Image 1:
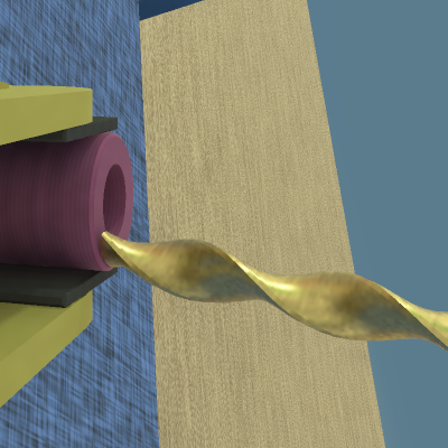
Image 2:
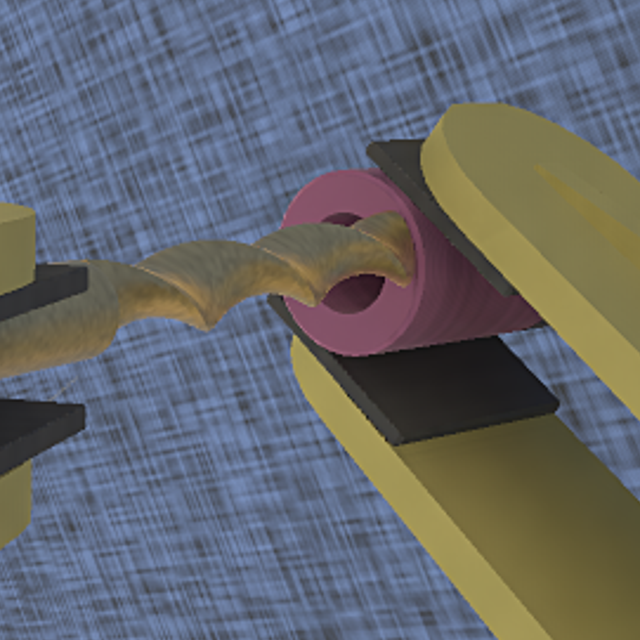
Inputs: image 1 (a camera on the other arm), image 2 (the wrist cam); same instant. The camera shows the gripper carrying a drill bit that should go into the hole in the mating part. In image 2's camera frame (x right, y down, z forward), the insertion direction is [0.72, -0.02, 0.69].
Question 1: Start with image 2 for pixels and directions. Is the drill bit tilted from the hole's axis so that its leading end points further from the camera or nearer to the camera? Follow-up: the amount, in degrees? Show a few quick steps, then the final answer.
If it were straight, the drill bit would be seen about 37° from end-on
It's seen about 26° from end-on
Its tail end leans 37 - 26 = 11° nearer to the camera, so its leading end points further from the camera
Answer: Further, 11°
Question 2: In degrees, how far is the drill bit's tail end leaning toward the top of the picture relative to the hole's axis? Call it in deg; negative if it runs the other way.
-2
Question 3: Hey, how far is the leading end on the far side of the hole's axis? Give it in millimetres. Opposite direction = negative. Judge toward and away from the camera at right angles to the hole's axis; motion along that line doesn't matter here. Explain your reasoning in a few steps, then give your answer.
Image 2: leading end at [397, 248], hole at [345, 263]
Image 1: leading end at [109, 249], hole at [114, 201]
Let g be the gap along the axis, d the offset away from image 2's camera, and s the offset downward in image 2
s ≈ -0.7 mm
In image 2 it looks -4.0 mm out along the axis: 0.62 g + 0.79 d = -4.0
In image 1 it looks -0.3 mm out along the axis: 0.95 g + 0.17 d - 0.25 s = -0.3
Solving: g = 0.5 mm, d = -5.4 mm
Answer: -5.4
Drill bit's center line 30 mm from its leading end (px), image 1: [404, 319]
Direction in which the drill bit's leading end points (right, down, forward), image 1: [-0.87, -0.12, 0.47]
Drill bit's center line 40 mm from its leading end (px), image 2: [116, 302]
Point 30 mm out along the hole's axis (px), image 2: [75, 292]
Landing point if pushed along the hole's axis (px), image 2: [400, 248]
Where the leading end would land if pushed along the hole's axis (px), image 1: [105, 249]
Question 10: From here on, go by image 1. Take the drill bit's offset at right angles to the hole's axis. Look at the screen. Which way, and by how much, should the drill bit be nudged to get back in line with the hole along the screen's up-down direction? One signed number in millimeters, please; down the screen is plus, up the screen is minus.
-5.0 mm
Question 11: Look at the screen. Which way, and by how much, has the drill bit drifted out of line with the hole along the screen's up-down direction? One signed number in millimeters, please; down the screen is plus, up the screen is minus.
+5.0 mm
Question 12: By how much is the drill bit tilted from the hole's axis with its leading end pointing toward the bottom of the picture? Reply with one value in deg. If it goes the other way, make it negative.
-8
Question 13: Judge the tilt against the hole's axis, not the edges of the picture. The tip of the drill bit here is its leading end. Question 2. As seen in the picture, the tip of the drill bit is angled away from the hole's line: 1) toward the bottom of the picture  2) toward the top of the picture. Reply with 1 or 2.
2
